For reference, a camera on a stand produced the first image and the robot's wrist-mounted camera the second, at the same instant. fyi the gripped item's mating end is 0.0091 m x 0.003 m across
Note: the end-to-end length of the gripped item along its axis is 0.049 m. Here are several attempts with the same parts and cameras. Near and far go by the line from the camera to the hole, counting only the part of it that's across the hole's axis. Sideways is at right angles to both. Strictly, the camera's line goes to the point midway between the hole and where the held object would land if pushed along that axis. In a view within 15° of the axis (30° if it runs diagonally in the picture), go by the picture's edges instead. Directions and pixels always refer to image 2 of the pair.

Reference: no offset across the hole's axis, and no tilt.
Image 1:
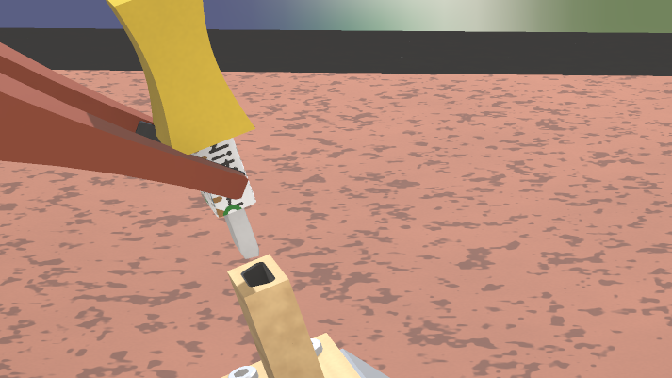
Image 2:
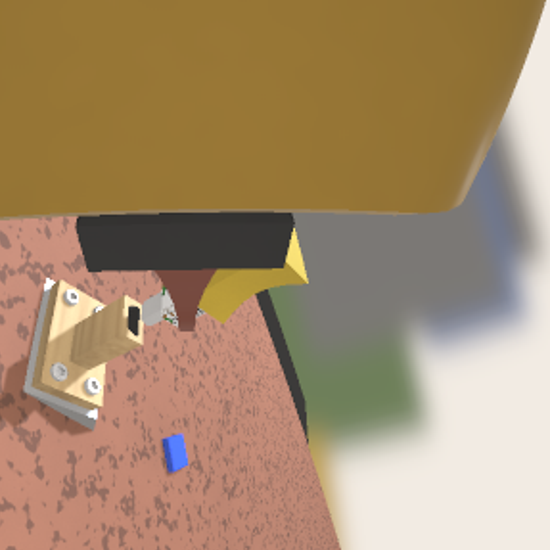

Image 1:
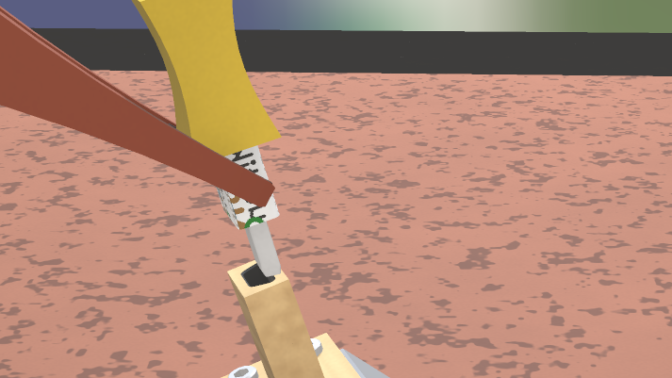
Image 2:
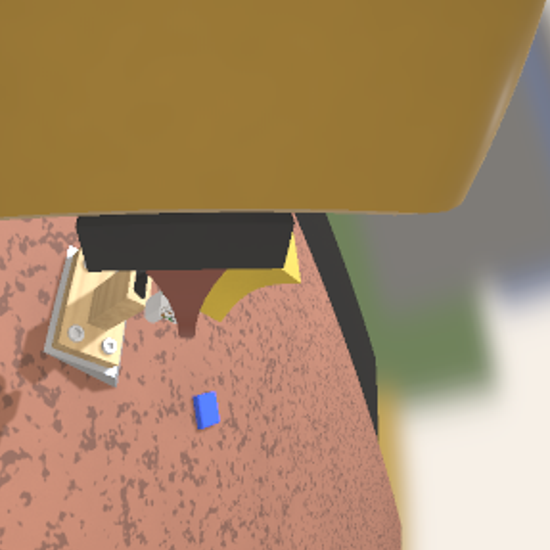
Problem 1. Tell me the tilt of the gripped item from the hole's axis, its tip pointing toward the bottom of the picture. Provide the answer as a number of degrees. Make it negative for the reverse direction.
0.4

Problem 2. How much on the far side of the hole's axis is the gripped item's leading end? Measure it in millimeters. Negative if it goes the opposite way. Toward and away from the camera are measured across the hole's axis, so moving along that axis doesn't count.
-7.7

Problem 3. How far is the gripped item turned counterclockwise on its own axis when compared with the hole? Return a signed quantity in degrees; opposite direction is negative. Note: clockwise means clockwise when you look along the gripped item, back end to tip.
-1.0

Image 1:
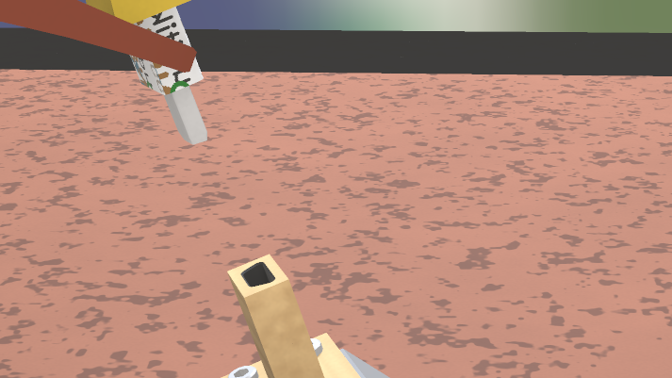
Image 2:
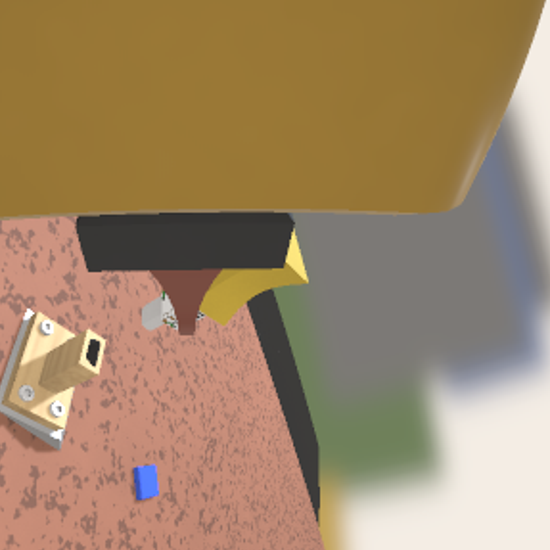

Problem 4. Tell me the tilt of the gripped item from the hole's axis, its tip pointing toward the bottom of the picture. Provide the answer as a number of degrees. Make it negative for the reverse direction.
1.1

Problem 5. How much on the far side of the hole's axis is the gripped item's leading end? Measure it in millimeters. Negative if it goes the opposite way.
-0.9

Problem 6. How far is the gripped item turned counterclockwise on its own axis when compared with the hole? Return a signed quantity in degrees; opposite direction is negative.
7.1

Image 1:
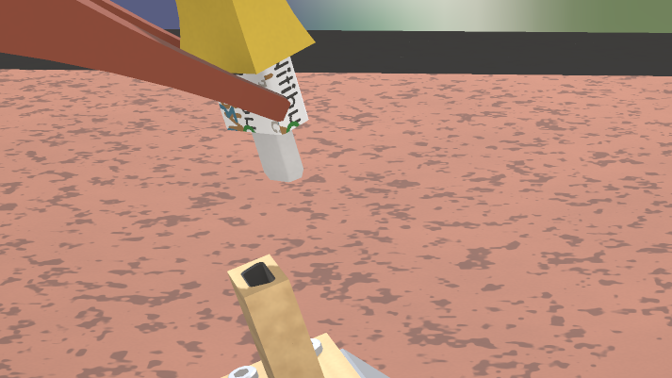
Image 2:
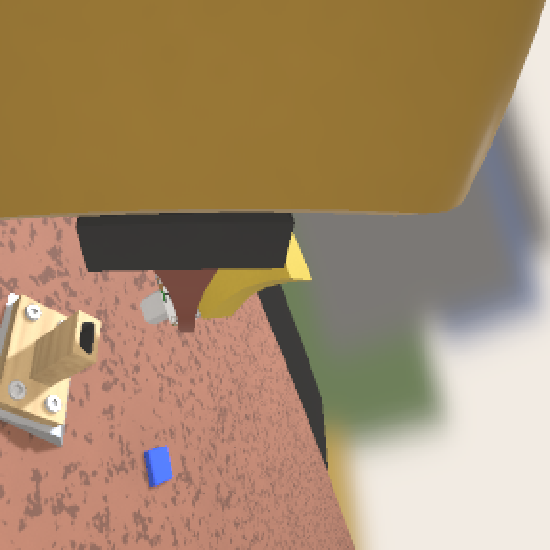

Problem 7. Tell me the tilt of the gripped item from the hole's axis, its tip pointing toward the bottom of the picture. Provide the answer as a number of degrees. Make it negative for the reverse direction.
-2.7

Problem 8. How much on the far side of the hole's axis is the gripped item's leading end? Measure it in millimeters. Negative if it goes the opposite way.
14.0

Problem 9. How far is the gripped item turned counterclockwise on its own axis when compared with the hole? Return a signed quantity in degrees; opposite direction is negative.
28.3

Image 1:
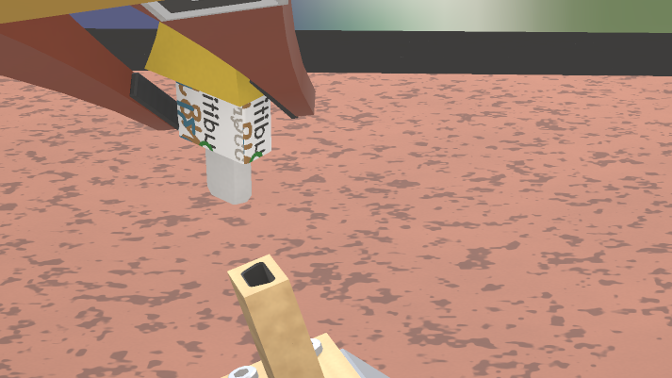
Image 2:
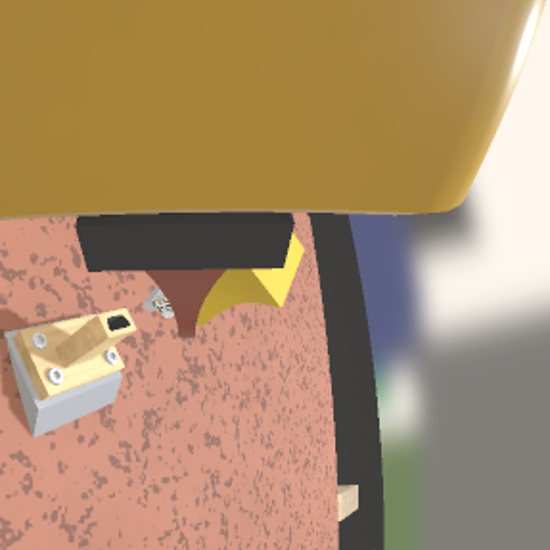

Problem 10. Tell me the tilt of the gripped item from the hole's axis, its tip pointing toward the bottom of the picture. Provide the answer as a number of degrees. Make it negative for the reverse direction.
-10.1

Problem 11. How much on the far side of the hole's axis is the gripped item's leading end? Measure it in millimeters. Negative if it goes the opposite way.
0.5

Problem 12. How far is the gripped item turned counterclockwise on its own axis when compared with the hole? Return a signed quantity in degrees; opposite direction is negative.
32.3
